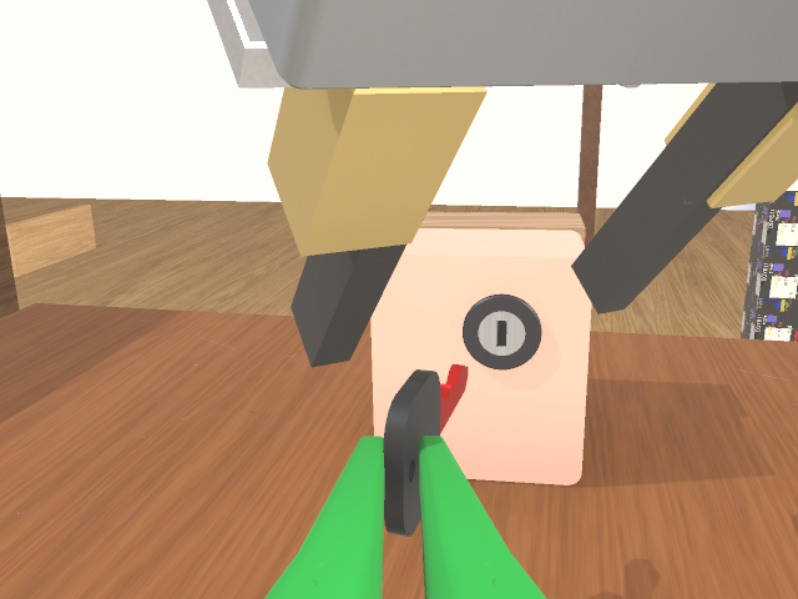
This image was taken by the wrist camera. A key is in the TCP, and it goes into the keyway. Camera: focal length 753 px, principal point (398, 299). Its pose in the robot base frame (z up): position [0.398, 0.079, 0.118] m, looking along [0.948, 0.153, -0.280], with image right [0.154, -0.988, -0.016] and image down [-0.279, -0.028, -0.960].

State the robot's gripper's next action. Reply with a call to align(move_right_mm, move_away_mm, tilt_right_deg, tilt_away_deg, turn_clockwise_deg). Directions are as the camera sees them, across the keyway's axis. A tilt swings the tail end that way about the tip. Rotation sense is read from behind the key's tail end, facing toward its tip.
align(8.4, 4.1, 8, 0, 0)
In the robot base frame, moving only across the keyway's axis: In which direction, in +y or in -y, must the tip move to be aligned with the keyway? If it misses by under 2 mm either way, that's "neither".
-y
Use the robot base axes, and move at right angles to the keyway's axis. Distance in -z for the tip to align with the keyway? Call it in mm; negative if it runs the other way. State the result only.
5.0
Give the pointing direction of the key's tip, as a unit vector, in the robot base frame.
[0.99, -0.14, -0.02]
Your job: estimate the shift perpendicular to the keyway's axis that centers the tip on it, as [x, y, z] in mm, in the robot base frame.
[0.0, -7.9, -5.0]
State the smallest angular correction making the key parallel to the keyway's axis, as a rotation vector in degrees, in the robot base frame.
[0, -1, 8]
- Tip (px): (463, 370)
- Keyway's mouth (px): (501, 333)
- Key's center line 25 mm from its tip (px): (436, 413)
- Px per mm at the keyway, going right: 3.5
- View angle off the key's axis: 23.8 degrees
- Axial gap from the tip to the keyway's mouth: 42.0 mm
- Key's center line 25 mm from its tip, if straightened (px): (453, 416)
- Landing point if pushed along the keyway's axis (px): (473, 315)
